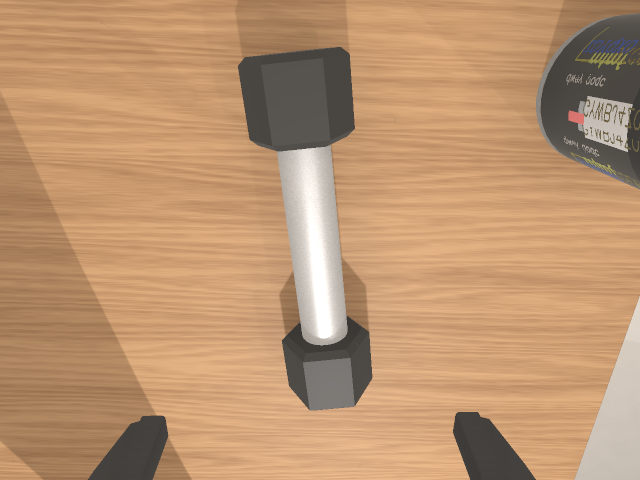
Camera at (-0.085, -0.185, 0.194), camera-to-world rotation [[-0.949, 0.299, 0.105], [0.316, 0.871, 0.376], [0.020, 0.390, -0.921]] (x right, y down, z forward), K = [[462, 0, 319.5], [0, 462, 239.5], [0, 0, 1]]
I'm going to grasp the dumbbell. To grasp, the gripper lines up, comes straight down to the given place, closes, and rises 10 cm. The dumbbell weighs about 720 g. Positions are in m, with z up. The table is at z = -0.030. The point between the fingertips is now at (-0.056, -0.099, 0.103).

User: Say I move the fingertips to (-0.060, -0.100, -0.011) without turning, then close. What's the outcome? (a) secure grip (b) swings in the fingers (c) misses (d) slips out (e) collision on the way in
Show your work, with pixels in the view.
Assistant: Open fingertips: (240, 243) and (393, 243)
Their height above the table: 0.019 m
Way in: clear.
The fingers overlap it by 0.013 m from their tips.
Width at the pads: 0.024 m
Once gripped, the pads press on it about 5° from head-on.
Weight: about 720 g
Center of mass: (314, 244), 0.001 m horizontally from the middle of where it's gripped
The pads can hold that.
Answer: a

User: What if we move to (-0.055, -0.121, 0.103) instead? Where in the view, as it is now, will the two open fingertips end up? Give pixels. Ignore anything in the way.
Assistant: (121, 359) and (429, 356)

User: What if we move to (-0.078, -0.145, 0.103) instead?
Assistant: (164, 245) and (505, 243)

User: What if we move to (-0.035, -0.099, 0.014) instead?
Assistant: (179, 284) and (348, 283)
